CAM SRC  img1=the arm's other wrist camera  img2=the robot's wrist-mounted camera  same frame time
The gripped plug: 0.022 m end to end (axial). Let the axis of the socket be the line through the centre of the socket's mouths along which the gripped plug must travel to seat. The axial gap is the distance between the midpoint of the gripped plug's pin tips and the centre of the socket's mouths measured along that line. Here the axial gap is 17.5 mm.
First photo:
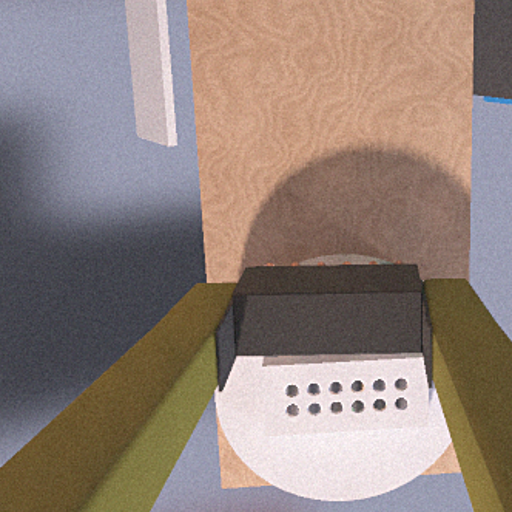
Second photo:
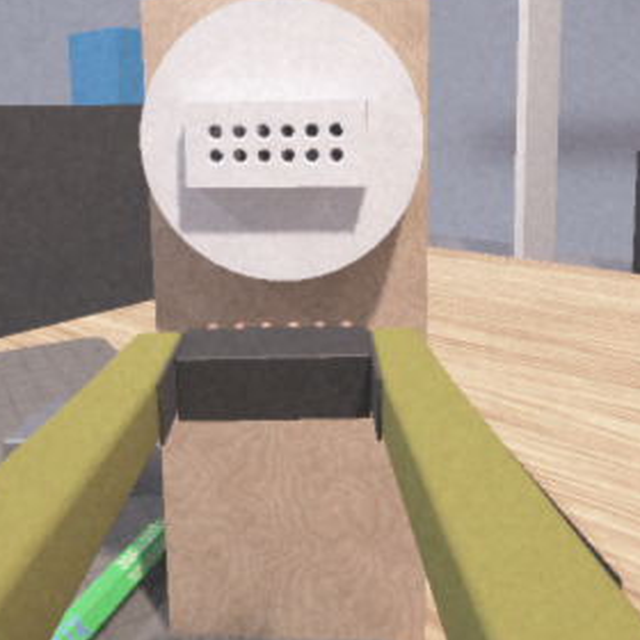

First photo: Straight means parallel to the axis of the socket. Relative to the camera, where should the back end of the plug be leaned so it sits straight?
Away from the camera
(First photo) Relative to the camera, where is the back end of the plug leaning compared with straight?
Toward the camera
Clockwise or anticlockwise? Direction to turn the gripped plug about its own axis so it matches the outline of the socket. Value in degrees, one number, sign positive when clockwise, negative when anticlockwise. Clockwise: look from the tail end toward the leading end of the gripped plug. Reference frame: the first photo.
0
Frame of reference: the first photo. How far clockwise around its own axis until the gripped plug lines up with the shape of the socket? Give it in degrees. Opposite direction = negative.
0
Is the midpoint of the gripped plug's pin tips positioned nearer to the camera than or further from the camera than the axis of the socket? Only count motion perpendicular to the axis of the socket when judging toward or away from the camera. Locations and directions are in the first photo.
nearer
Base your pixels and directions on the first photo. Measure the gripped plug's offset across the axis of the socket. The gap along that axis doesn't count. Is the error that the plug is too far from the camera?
No
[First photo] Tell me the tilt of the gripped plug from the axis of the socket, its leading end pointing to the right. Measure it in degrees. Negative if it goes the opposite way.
4
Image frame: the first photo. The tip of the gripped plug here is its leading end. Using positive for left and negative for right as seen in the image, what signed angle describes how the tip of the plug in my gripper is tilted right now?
-4°
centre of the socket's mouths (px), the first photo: (347, 397)
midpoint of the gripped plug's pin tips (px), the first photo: (334, 278)
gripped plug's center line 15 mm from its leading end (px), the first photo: (330, 308)
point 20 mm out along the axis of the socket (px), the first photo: (351, 450)
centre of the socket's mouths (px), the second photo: (275, 144)
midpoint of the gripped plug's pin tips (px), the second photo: (280, 340)
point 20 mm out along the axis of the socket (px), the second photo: (261, 149)
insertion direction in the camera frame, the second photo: [0.07, -0.13, 0.99]
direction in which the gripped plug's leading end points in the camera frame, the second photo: [-0.01, -0.18, 0.98]
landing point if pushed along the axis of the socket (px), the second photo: (290, 314)
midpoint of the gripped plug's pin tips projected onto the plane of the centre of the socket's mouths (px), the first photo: (332, 248)
